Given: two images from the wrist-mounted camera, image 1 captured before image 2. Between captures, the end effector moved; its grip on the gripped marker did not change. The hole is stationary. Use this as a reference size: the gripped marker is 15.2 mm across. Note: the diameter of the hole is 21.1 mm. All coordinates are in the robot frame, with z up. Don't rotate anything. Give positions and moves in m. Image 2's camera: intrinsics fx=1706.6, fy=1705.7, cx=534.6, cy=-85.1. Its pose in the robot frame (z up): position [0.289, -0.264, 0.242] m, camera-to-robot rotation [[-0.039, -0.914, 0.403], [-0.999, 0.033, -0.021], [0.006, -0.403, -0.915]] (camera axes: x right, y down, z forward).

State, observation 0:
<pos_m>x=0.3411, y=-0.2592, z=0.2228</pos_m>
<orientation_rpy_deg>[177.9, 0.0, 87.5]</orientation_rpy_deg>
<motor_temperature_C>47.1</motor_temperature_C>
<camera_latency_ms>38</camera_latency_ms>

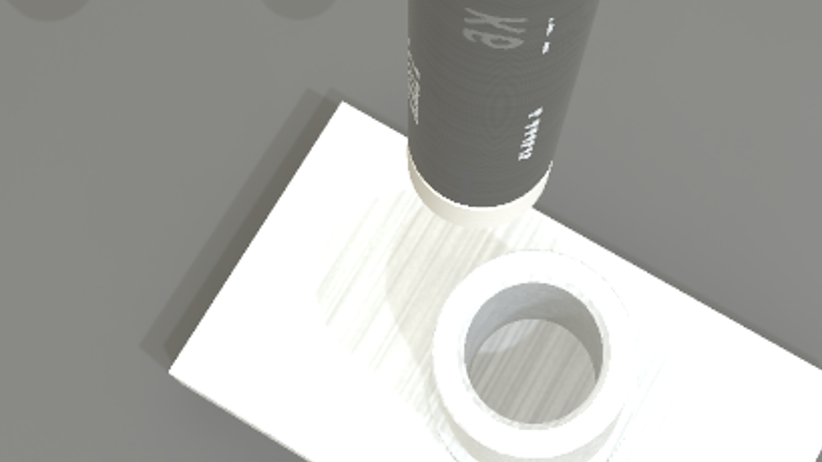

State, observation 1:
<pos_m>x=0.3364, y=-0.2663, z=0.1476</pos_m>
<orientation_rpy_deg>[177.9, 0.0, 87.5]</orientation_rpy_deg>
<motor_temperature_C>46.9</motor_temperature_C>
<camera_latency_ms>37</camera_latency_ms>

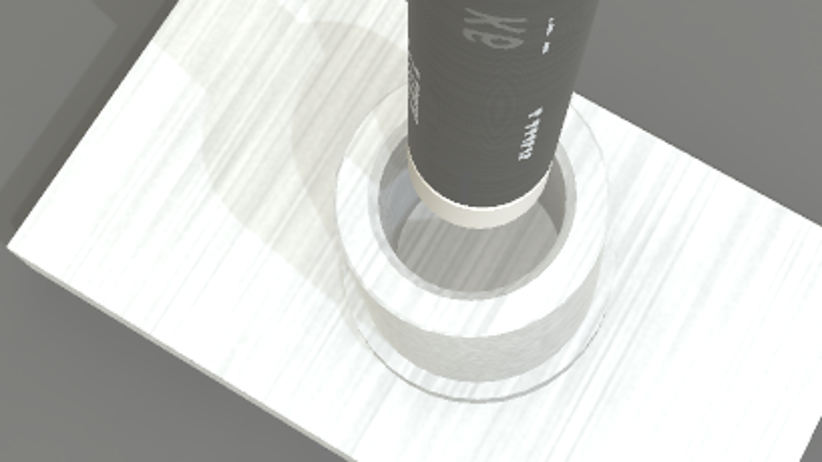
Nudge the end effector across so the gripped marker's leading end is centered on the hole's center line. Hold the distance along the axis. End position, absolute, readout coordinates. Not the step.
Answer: x=0.3351, y=-0.2653, z=0.1476

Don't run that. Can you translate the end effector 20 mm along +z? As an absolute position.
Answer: x=0.3364, y=-0.2663, z=0.1676
